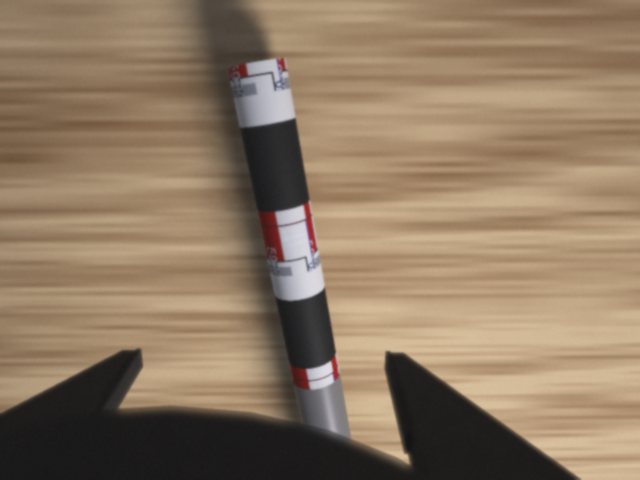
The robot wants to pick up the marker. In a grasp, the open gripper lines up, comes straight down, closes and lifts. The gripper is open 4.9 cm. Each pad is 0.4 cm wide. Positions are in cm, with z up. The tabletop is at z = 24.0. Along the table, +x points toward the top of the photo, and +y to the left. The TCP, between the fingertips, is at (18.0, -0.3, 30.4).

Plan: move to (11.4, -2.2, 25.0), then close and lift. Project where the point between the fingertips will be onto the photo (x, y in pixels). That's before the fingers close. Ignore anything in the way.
(339, 439)

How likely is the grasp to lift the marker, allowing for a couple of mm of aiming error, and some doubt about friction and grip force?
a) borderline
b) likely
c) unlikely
a

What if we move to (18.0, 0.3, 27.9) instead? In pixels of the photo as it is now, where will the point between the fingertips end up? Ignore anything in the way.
(246, 304)

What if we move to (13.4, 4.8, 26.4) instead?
(113, 420)

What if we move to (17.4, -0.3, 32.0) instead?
(256, 440)

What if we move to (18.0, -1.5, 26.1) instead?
(318, 276)

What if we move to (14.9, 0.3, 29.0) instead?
(249, 436)

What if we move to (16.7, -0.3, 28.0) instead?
(275, 351)
